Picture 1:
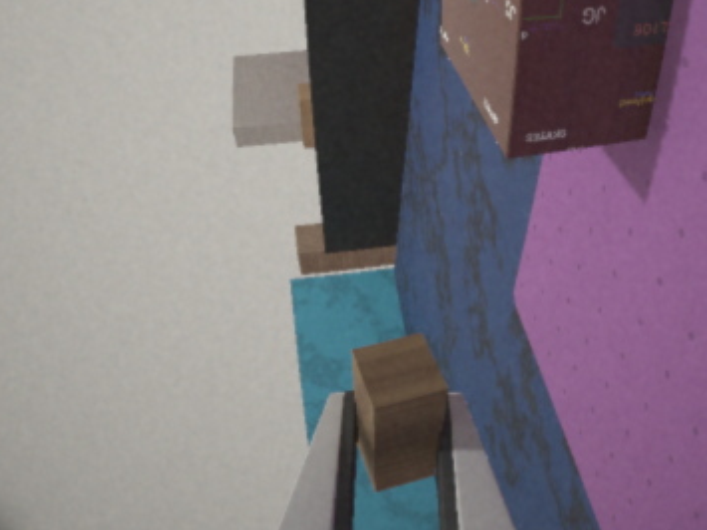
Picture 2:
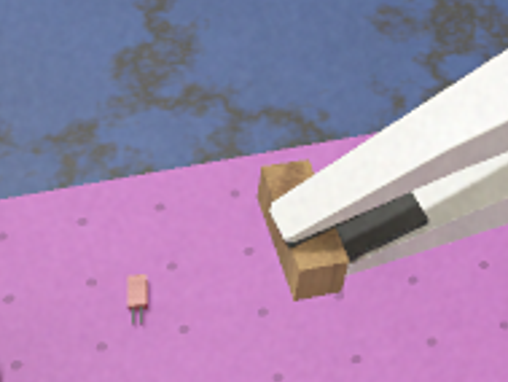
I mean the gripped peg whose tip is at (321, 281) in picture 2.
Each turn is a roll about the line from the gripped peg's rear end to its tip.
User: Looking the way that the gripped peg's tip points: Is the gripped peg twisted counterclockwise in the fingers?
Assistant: yes
